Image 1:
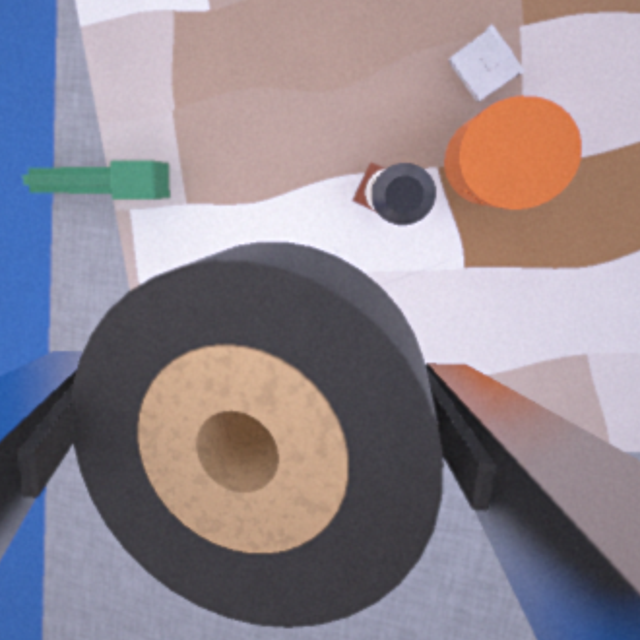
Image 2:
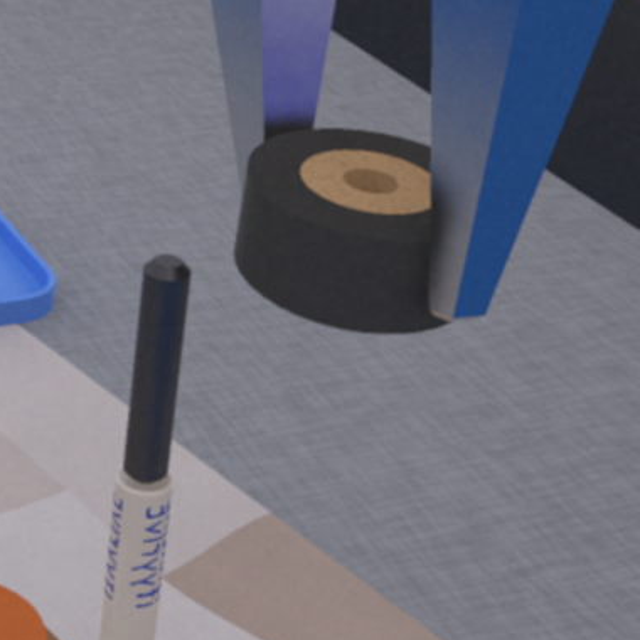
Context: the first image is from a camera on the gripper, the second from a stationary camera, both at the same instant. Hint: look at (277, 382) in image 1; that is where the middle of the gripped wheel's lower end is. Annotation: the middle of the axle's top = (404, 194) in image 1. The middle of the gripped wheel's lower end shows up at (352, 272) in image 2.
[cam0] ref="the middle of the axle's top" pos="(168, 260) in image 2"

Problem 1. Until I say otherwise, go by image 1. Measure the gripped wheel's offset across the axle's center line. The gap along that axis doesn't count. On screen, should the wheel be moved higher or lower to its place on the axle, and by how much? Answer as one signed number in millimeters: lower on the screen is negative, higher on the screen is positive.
+28.7 mm
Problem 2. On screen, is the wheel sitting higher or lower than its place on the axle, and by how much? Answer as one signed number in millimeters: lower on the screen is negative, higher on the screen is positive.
-28.7 mm
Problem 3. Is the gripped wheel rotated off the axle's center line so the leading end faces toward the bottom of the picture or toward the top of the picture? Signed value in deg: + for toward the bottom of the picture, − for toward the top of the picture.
0
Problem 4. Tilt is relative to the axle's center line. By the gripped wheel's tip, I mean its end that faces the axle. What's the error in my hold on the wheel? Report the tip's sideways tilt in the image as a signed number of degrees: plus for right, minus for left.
2°
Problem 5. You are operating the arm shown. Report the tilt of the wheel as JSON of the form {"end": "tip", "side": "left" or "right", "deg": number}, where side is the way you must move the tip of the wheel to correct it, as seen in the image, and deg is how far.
{"end": "tip", "side": "left", "deg": 2}
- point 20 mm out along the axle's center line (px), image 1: (419, 197)
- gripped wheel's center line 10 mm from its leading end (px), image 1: (259, 413)
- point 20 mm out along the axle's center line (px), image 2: (179, 162)
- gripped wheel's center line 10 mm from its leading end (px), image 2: (362, 225)
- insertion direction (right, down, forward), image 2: [-0.05, 0.91, 0.41]
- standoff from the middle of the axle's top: 1.0 mm
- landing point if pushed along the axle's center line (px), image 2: (352, 277)
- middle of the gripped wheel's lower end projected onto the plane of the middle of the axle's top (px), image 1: (278, 379)
